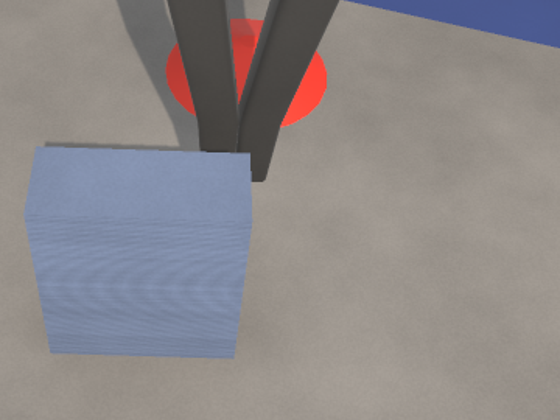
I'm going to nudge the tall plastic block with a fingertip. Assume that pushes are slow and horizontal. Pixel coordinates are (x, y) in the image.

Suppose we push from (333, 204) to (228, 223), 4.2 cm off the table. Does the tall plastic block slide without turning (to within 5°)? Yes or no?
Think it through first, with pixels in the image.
In the image, it goes mostly left.
The center of mass is at (142, 261). Projected to the push's height, it's at (142, 239).
The push's line passes through the center of mass.
Pushing left, through the center of mass, slides it with almost no turn.
Answer: Yes
